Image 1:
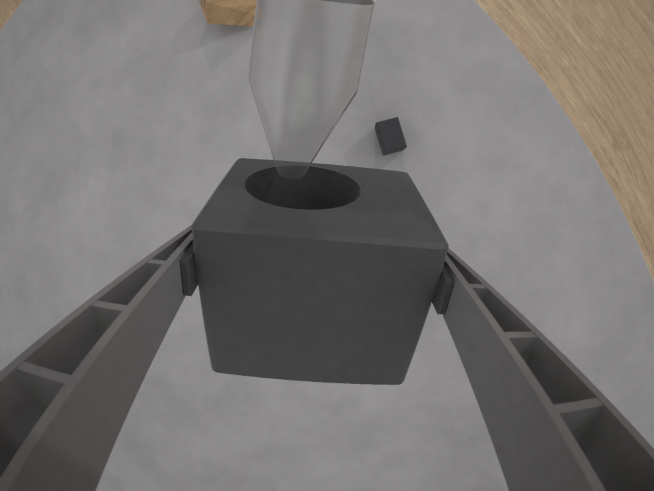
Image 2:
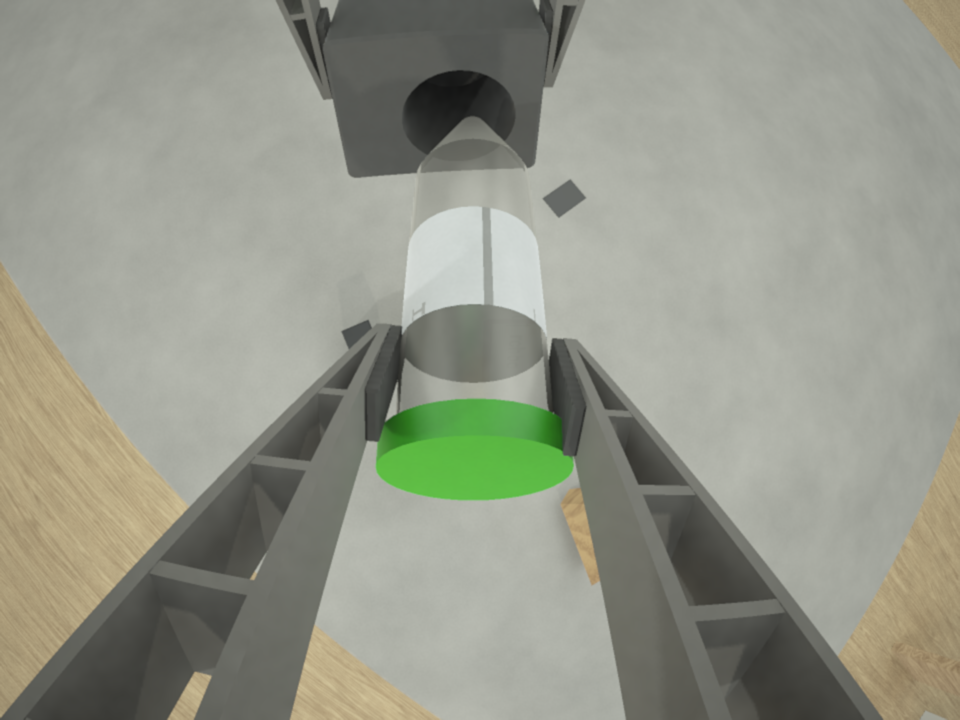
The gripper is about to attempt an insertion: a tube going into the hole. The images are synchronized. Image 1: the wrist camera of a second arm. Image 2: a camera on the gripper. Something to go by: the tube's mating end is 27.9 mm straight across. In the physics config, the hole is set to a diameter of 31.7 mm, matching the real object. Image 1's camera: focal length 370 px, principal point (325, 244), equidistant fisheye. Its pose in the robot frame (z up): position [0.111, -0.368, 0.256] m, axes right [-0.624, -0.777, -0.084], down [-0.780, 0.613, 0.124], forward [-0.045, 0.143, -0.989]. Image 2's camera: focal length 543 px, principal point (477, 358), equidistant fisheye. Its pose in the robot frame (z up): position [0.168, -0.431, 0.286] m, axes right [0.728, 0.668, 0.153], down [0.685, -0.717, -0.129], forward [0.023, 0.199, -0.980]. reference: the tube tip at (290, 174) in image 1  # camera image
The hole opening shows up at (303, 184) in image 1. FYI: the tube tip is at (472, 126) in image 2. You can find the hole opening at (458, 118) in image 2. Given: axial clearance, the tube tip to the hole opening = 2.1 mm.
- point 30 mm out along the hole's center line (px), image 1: (311, 73)
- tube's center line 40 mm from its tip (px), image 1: (311, 25)
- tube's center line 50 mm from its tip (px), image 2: (473, 259)
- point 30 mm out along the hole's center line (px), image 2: (465, 188)
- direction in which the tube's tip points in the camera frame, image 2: [-0.01, -0.86, 0.52]
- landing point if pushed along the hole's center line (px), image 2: (471, 122)
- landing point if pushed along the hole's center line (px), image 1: (290, 181)
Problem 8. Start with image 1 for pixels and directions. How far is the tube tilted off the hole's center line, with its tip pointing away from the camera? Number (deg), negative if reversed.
1
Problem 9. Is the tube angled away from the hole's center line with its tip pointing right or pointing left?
left
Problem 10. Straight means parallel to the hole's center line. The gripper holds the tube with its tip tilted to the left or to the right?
The tip is tilted to the left.
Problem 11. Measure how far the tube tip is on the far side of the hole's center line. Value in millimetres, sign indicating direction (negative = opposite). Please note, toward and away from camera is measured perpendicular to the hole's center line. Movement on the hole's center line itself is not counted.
2
